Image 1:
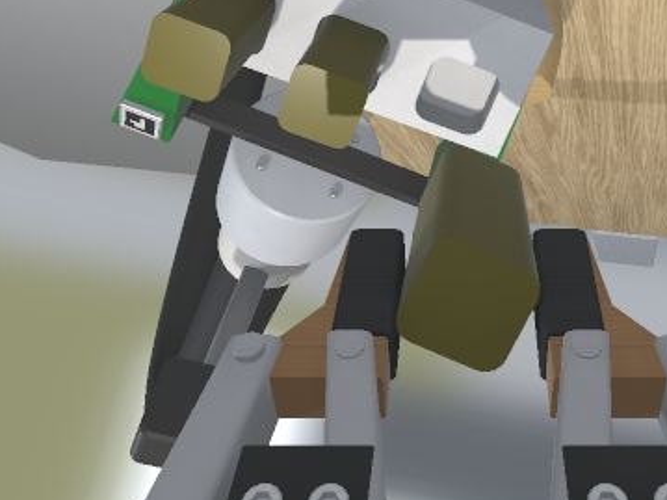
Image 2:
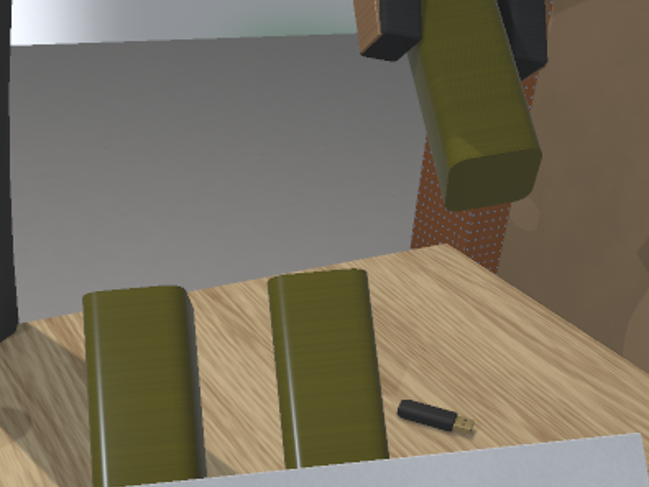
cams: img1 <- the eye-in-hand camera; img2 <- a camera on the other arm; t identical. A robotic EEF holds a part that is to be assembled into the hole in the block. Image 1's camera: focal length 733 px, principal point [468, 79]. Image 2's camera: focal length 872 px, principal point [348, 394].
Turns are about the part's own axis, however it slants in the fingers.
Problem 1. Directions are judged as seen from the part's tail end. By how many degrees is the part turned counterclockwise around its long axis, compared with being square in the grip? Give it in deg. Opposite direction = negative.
-25

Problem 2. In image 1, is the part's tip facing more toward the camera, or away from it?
away

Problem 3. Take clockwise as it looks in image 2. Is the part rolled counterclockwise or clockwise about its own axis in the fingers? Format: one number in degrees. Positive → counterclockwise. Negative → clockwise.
25
